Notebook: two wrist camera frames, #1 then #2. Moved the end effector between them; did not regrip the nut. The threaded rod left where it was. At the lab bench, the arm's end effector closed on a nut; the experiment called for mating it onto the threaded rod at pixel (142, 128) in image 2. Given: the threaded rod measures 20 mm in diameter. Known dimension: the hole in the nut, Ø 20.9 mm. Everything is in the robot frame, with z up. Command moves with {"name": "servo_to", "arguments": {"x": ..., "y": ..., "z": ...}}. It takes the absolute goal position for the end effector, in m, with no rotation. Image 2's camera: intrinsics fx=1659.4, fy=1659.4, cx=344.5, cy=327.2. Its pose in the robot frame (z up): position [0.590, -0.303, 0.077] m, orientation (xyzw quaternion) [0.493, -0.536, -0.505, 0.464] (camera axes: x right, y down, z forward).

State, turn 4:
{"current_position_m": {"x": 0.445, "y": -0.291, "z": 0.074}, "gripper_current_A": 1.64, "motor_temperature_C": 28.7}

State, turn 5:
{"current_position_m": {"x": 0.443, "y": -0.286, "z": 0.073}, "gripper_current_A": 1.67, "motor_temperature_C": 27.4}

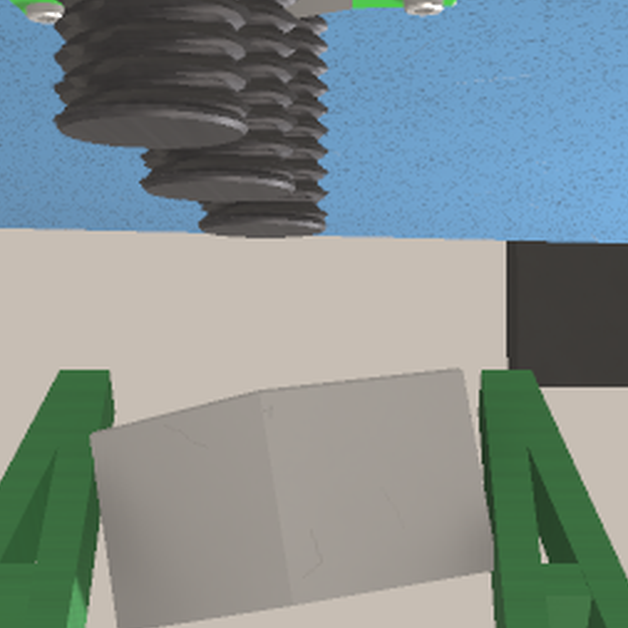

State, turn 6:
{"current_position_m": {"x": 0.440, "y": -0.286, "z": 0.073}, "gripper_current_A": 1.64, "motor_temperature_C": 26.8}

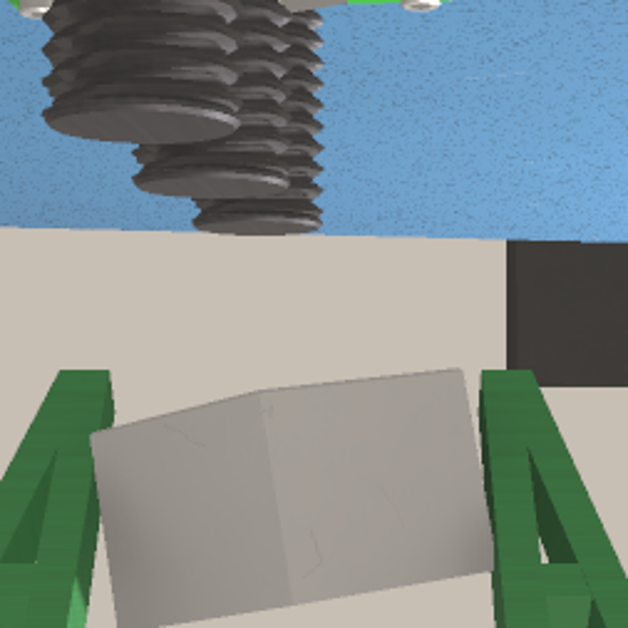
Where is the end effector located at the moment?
{"x": 0.440, "y": -0.286, "z": 0.073}

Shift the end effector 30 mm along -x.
{"name": "servo_to", "arguments": {"x": 0.410, "y": -0.286, "z": 0.073}}
